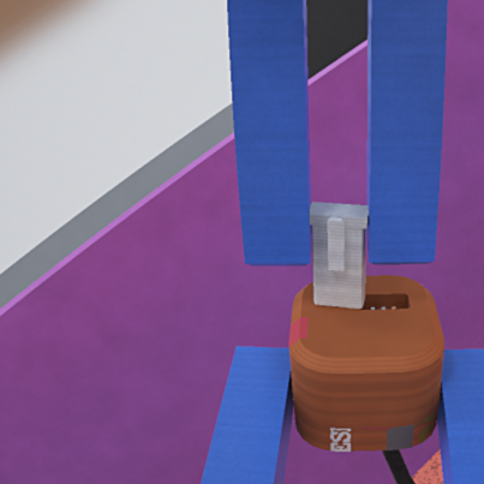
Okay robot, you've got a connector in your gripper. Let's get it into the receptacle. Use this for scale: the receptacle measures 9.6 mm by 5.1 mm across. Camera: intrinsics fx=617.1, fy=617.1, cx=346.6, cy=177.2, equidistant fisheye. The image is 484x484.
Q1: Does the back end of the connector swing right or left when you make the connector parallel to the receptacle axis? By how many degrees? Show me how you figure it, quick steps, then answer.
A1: Tip at [340, 301]
10 mm back along its center line: [339, 254]
If it were straight, that would be at [339, 254]
The difference has a component of 0.3 px right
At about 5.58 px/mm, that's 0.3 / 5.58 = 0.1 mm
Its back end leans asin(0.1 / 10) = 1° that way, so its tip points left
So: left, 1°
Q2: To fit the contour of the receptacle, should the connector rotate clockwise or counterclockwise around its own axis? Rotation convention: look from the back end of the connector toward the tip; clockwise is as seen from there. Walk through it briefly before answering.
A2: Across its tip, its midline runs from [316, 298] to [363, 303]
Matched to the receptacle, that would run from [315, 301] to [364, 300]
So it's rolled about 10° clockwise
So: counterclockwise
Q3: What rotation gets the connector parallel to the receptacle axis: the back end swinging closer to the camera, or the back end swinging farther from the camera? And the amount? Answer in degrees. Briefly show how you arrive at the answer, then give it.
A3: Tip at [340, 301]
10 mm back along its center line: [339, 254]
If it were straight, that would be at [339, 254]
The difference has a component of 0.0 px closer to the camera
At about 2.76 px/mm, that's 0.0 / 2.76 = 0.0 mm
Its back end leans asin(0.0 / 10) = 0° that way
So: 0°
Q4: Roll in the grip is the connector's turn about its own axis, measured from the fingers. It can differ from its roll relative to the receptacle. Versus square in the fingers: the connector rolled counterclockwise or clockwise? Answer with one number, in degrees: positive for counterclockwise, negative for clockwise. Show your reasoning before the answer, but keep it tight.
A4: Across its tip, its midline runs from [316, 298] to [363, 303]
Square in the fingers, that would run from [315, 301] to [364, 300]
So it's rolled about 10° clockwise
So: -10
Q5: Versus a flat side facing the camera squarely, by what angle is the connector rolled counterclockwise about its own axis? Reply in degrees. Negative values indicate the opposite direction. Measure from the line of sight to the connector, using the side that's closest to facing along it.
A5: -10
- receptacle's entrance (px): [383, 301]
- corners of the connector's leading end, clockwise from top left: [318, 292], [365, 296], [362, 309], [313, 305]
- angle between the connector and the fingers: 0°
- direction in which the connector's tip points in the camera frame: [0.00, 0.92, 0.38]
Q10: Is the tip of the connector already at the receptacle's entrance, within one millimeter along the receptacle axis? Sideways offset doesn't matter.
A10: yes
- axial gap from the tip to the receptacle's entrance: 0.2 mm
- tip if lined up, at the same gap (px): [383, 300]
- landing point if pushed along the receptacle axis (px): [340, 301]
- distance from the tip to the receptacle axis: 8.1 mm
